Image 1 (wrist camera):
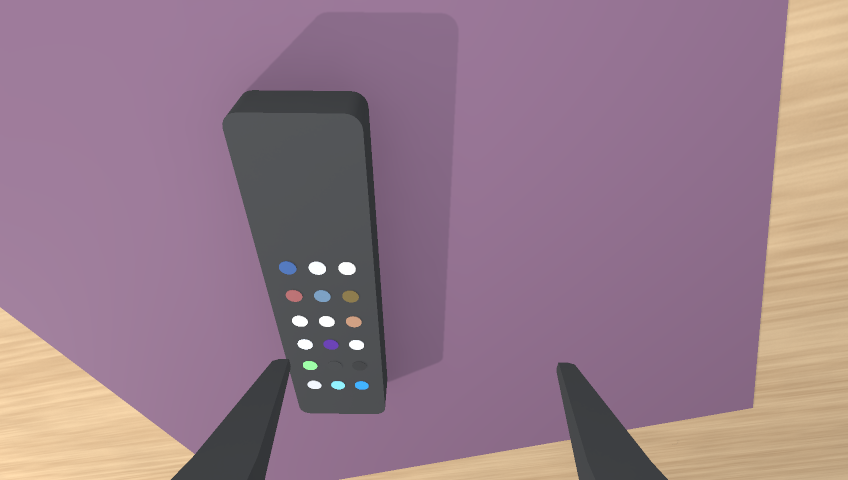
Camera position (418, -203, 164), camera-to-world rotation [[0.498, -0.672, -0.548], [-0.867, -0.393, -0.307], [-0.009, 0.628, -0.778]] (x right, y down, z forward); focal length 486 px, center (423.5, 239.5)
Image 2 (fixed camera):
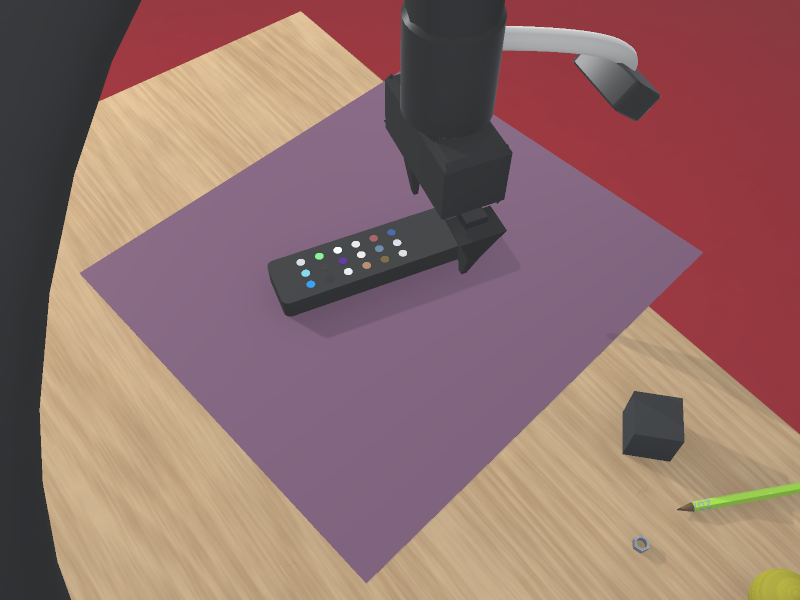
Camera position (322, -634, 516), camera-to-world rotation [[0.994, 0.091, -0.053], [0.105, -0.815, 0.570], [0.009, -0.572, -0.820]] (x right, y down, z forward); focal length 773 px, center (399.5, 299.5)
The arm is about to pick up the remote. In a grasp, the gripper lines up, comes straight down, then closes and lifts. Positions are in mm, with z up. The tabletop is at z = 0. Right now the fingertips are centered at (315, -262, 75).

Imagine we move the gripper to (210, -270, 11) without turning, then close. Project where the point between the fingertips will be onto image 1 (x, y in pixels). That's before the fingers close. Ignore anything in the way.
(337, 375)

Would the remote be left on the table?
No
